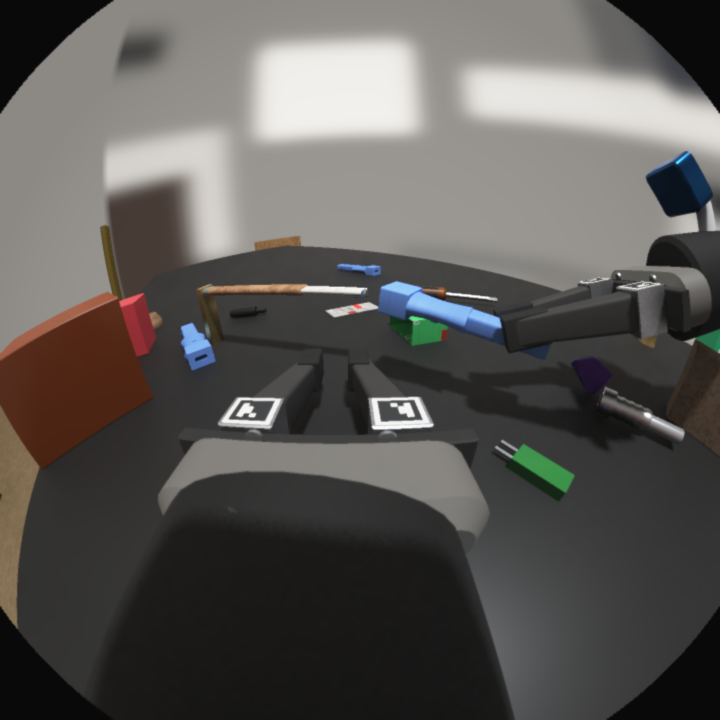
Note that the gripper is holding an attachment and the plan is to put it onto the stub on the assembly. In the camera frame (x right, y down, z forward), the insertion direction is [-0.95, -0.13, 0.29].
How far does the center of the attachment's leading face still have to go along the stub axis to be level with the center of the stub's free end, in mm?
16.0 mm

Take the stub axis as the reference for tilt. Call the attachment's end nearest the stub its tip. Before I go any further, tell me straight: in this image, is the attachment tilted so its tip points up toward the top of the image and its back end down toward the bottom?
Yes

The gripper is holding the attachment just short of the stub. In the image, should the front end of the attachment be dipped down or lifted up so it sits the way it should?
down

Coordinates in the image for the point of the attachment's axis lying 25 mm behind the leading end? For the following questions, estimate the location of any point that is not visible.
x=431, y=308

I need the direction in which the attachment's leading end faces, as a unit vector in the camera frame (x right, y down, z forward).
[-0.85, -0.33, 0.41]

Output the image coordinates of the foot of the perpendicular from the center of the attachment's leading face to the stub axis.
x=390, y=293

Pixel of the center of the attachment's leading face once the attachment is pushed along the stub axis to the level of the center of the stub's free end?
x=358, y=294

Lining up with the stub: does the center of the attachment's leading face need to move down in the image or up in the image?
up

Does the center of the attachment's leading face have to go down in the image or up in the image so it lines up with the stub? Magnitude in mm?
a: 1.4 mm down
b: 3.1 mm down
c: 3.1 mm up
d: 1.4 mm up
d

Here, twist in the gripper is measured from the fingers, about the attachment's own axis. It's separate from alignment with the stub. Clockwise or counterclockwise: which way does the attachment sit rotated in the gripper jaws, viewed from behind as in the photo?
Counterclockwise

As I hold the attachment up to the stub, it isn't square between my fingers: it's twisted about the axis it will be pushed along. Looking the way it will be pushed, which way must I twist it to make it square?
Clockwise

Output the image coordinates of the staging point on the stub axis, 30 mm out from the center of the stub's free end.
x=415, y=295

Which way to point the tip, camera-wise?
Toward the camera.

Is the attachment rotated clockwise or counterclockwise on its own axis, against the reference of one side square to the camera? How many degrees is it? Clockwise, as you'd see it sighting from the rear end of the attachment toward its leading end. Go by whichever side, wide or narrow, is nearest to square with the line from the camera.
17.6° counterclockwise

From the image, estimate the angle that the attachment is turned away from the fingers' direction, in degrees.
31.2

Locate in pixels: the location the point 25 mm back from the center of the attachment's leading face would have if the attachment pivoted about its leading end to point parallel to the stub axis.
x=434, y=300

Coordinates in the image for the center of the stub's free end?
x=363, y=292

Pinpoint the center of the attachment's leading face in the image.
x=387, y=296

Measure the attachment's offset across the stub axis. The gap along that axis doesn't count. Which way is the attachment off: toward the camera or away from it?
Toward the camera, 7.9 mm.

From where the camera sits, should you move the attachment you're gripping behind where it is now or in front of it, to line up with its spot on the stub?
Behind

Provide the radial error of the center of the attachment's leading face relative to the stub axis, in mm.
8.1
